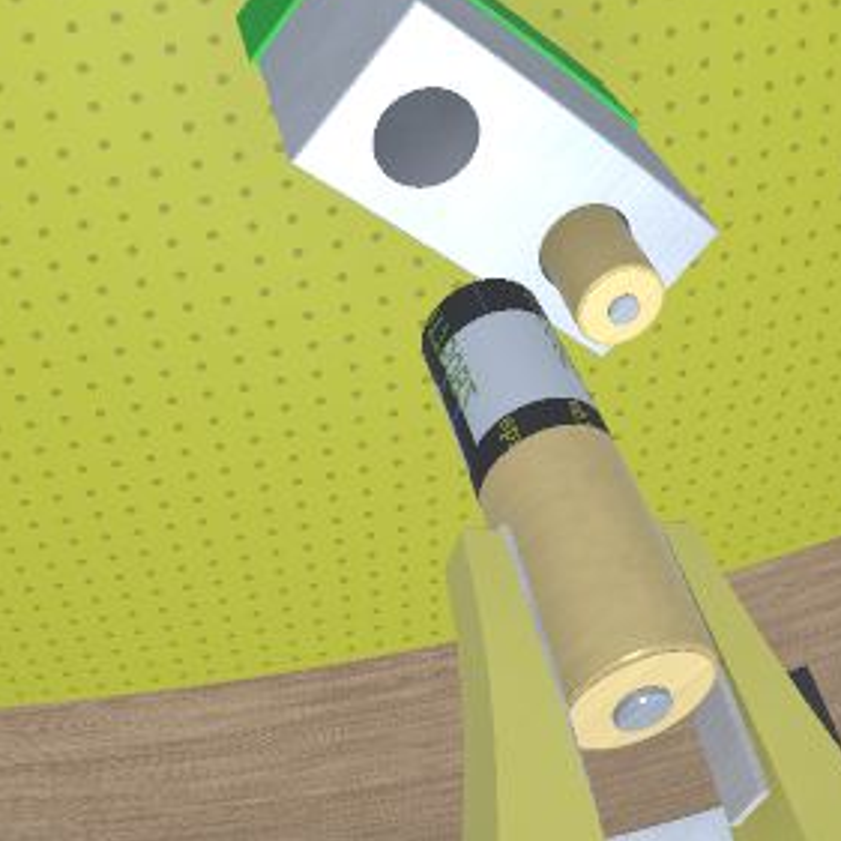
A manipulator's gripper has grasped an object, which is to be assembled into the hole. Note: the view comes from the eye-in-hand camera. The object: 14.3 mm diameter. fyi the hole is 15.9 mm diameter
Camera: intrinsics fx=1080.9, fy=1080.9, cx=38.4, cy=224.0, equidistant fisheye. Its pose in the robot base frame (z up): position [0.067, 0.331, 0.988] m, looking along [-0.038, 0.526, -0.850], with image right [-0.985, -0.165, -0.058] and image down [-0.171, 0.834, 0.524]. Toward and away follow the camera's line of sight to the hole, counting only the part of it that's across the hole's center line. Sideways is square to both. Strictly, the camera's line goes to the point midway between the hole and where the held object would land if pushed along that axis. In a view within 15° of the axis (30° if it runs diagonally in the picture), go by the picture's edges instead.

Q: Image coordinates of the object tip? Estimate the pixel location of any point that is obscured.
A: (481, 330)
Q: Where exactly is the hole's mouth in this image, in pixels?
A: (426, 138)
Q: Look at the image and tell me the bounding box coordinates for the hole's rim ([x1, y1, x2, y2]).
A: [372, 87, 479, 187]
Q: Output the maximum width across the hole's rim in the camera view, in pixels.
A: 111
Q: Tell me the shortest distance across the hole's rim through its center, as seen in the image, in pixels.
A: 96
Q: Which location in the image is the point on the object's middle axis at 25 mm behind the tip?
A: (552, 486)
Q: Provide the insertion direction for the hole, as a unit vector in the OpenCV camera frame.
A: [0.06, -0.52, 0.85]
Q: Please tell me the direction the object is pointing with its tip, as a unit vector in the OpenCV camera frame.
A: [0.05, -0.51, 0.86]
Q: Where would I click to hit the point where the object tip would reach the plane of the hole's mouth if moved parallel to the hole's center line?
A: (402, 157)
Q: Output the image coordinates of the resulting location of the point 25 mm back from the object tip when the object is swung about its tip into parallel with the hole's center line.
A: (548, 491)
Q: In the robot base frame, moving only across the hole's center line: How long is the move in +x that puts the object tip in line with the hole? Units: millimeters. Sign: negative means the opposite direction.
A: -2.5
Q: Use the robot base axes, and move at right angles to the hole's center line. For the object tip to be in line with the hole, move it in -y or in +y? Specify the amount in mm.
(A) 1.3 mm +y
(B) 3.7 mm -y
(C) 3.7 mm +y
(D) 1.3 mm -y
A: B
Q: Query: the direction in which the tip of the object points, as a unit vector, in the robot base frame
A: [0.01, 0.02, -1.00]
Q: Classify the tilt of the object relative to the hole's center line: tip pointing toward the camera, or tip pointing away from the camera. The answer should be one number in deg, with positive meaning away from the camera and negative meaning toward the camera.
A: 1
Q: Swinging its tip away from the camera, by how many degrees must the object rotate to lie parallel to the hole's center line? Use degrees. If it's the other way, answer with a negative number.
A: -1
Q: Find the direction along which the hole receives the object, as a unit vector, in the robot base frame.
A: [0.00, 0.00, -1.00]
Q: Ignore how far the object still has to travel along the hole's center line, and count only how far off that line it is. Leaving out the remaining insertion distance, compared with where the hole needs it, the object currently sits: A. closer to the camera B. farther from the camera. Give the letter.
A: B
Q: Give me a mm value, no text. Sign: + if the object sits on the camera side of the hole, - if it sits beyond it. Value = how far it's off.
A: -0.9
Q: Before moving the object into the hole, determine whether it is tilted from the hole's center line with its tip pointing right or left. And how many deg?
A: 1° left
